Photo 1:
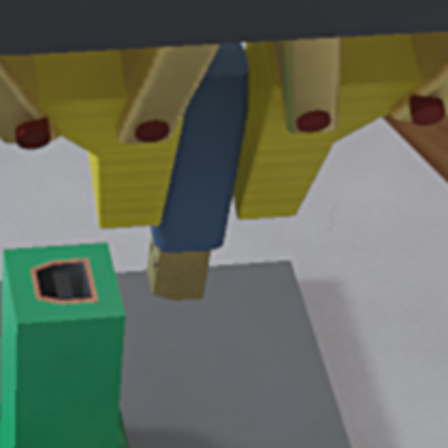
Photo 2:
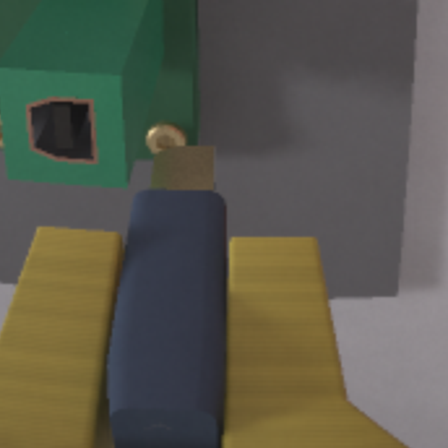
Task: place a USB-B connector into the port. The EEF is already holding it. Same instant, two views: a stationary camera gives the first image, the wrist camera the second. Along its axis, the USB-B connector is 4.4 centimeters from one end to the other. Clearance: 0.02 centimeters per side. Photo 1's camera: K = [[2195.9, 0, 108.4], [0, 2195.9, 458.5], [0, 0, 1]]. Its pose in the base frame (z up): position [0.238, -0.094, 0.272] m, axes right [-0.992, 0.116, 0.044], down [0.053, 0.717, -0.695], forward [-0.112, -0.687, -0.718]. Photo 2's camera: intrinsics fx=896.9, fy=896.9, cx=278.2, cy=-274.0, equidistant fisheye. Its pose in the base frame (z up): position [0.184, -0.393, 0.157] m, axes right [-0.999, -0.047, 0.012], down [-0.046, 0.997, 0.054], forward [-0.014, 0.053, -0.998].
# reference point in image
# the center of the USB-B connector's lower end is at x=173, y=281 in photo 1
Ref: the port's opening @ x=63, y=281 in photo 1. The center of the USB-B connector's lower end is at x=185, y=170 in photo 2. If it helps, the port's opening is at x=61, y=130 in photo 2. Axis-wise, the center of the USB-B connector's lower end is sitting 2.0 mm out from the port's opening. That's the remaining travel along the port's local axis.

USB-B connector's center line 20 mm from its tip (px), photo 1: x=189, y=181
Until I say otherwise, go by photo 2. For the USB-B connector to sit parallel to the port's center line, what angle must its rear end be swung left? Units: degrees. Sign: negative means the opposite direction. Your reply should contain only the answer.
3
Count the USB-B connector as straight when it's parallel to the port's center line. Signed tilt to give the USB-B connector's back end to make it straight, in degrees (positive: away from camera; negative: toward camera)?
-4°
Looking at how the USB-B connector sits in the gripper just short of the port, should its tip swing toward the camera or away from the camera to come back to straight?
Its tip should swing 4° away from the camera.
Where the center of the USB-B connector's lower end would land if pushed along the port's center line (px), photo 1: x=172, y=291
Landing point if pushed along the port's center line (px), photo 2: x=186, y=162
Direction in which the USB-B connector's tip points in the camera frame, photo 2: [-0.05, -0.13, 0.99]
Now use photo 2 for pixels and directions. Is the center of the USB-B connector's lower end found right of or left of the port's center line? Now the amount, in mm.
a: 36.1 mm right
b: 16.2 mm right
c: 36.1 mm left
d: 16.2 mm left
b
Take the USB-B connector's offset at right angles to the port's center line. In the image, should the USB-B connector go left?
Yes
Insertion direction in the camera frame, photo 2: [-0.01, -0.05, 1.00]
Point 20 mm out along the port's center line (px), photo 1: x=67, y=175
